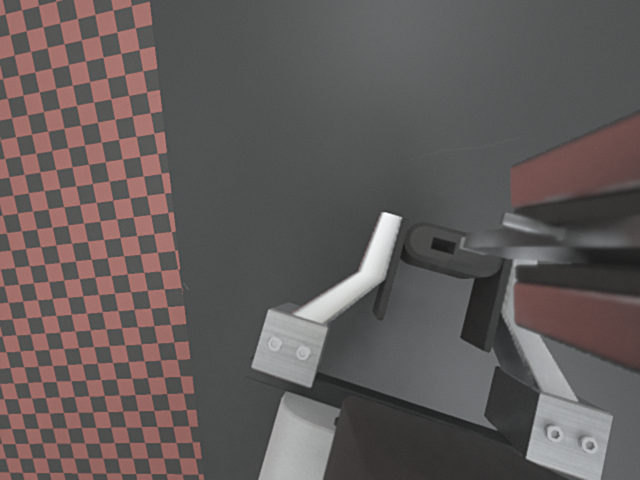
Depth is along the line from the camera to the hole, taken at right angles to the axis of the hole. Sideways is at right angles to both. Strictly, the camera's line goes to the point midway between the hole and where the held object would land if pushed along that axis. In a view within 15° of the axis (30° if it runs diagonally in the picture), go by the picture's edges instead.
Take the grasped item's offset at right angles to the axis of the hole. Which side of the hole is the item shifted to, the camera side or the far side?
The far side, 2.5 mm.
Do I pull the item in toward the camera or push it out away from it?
Pull it in toward the camera, 2.5 mm.
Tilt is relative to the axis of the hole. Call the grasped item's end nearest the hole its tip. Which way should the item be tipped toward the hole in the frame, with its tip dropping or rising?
dropping
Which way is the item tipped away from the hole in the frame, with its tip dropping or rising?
rising
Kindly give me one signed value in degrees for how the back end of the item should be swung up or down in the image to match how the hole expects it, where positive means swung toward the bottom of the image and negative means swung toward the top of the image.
-7°
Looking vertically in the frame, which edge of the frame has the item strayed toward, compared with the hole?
The bottom edge
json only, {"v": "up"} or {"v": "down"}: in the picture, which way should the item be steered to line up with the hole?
{"v": "up"}
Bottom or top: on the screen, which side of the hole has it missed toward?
bottom
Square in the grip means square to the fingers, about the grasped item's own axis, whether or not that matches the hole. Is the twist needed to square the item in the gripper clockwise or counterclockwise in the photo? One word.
counterclockwise
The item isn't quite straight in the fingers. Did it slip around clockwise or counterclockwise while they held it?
It slipped around clockwise, 15 degrees.
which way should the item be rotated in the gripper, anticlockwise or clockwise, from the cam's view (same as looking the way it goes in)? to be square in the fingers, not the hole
anticlockwise
